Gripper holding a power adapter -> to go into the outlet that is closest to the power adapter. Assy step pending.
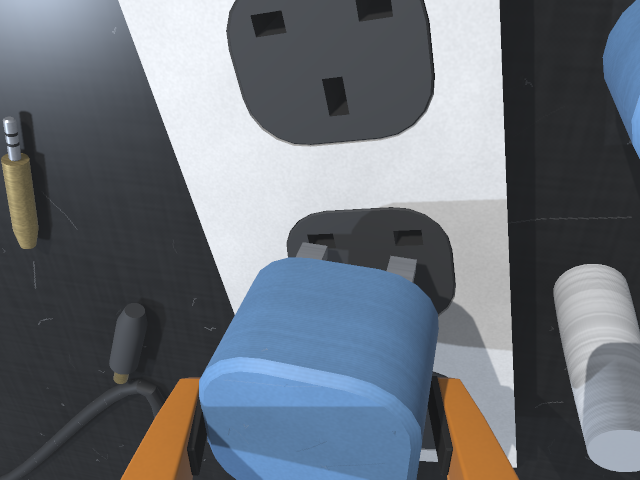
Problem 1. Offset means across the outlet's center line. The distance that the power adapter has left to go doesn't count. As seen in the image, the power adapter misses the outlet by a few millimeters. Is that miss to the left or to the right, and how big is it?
To the left, 2.1 mm
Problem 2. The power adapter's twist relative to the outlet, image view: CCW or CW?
CW
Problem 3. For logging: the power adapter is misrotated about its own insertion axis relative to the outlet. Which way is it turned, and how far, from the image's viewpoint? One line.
clockwise 12 degrees
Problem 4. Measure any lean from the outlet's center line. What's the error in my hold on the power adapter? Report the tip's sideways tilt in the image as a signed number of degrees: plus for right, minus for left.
2°
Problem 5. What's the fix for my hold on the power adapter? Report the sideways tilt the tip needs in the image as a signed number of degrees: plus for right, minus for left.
-2°
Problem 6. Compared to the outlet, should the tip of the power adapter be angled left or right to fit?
Left.
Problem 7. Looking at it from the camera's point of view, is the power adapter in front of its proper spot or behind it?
behind
